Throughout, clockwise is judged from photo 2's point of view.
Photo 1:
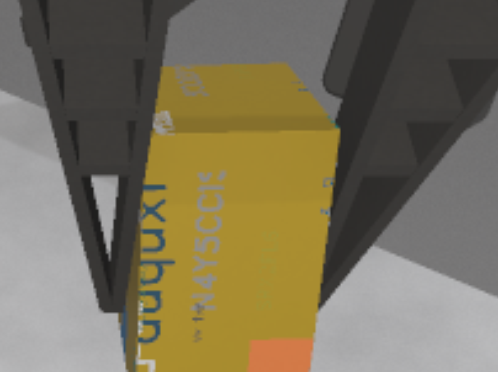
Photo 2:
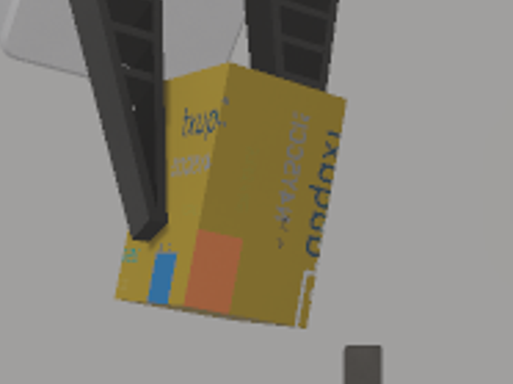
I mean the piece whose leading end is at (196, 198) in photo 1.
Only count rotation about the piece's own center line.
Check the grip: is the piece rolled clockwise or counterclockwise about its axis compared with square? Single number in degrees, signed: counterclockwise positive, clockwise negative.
-2
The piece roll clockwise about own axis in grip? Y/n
yes
